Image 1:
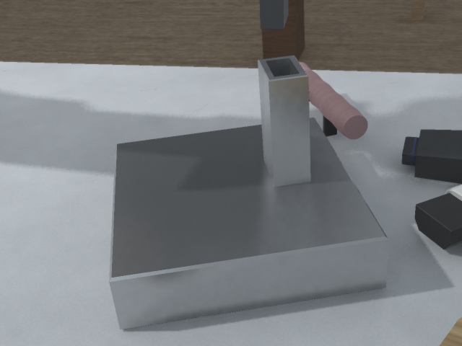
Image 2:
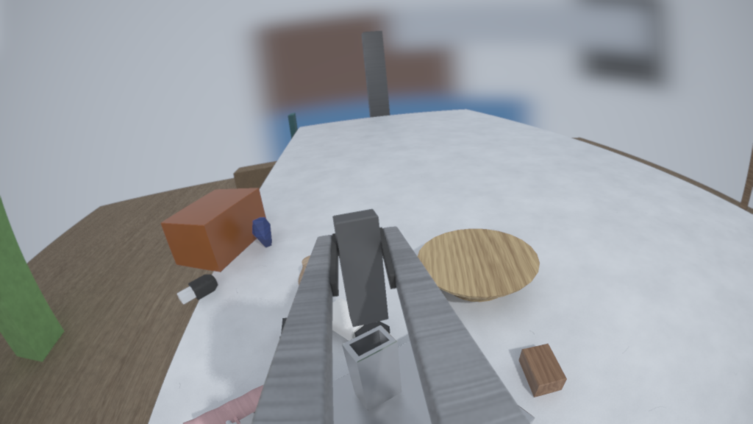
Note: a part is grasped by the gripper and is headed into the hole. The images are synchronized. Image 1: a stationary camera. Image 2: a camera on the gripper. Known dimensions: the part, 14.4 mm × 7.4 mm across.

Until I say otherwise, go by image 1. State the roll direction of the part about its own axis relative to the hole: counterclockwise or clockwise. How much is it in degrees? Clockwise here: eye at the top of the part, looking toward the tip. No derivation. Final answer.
18° clockwise
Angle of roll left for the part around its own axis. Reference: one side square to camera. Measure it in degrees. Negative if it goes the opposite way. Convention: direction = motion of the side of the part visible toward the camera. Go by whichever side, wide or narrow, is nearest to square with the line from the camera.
7
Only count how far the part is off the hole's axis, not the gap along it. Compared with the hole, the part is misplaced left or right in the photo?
Left
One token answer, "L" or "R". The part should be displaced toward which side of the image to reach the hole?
R
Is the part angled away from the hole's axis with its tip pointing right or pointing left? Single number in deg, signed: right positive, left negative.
-2
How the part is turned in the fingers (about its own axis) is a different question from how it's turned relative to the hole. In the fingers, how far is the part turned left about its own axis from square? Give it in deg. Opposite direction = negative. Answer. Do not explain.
-8
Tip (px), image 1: (274, 22)
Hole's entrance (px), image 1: (282, 67)
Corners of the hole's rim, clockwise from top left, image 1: (265, 60), (289, 57), (299, 73), (274, 76)
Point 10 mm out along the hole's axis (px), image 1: (280, 38)
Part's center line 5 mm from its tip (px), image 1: (274, 7)
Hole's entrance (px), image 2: (369, 342)
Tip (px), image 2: (368, 318)
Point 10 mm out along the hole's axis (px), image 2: (366, 326)
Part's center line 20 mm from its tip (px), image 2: (362, 276)
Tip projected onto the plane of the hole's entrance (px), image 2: (373, 344)
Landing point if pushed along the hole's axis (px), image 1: (276, 68)
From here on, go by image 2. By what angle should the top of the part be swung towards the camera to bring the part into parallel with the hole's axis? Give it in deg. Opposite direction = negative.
2
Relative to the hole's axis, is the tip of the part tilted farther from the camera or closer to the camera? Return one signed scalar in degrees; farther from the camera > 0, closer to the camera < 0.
-2
